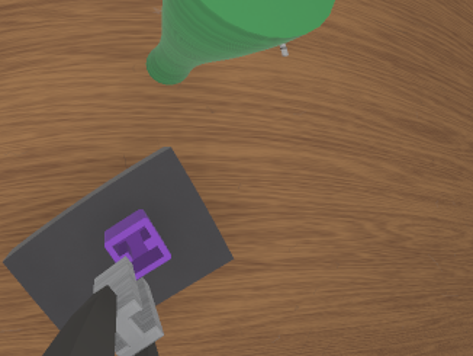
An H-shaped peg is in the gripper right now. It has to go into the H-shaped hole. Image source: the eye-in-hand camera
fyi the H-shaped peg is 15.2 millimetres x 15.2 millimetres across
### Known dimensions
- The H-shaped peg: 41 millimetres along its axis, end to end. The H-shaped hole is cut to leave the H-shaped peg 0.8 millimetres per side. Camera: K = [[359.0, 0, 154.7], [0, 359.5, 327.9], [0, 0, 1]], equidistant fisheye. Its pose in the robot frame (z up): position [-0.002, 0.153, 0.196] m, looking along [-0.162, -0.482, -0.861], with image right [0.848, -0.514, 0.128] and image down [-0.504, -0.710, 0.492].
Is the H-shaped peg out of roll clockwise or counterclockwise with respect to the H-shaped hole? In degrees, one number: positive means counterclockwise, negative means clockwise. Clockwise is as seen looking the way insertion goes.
4
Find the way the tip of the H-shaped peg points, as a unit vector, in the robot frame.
[-0.01, 0.00, -1.00]
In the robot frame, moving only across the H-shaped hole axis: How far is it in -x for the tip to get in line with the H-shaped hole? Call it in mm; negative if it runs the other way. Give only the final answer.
-10
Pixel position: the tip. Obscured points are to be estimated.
(121, 281)
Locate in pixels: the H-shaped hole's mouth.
(138, 251)
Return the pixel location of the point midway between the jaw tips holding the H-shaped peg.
(125, 314)
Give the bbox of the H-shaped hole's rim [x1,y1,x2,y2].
[113, 227, 162, 273]
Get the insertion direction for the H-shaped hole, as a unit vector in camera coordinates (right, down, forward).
[-0.13, -0.49, 0.86]
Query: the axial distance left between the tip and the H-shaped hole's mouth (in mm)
22 mm
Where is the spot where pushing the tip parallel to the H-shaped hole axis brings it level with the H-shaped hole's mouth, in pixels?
(119, 262)
